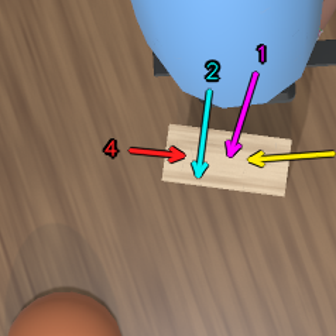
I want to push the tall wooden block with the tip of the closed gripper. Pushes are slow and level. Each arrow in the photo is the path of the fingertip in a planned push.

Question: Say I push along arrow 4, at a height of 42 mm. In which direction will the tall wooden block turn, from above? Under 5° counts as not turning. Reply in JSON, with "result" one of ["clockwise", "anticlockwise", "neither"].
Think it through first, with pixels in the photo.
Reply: The push goes from (131, 150) to (182, 155).
In the photo, it goes mostly right.
The center of mass is at (231, 160).
The push's line passes through the center of mass.
Pushing right, through the center of mass, slides it with almost no turn.
Answer: {"result": "neither"}
